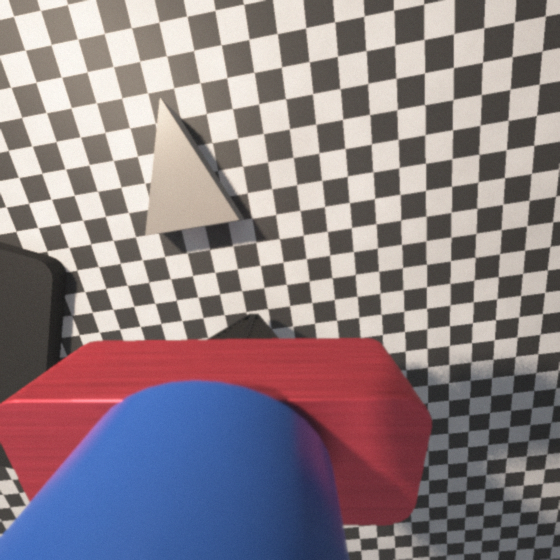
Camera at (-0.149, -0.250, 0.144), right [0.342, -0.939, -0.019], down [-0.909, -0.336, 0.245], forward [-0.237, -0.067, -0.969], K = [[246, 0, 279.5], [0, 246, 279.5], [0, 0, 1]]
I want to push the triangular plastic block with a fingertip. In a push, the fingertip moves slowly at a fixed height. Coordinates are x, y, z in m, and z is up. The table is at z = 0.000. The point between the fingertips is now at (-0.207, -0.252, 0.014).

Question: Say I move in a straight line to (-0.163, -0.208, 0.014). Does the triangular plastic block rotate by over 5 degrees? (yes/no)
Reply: no
